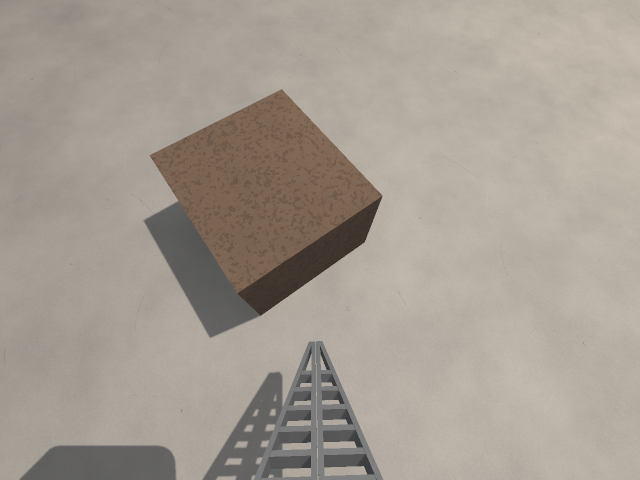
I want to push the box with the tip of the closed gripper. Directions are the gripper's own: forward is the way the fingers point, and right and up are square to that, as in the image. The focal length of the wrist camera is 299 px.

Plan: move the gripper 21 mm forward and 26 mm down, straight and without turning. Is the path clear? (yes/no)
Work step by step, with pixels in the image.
Path of the gripper's tip: [315, 344] to [315, 349]
Height above the table: 47 mm to 13 mm
Nothing is in the way.
Answer: yes
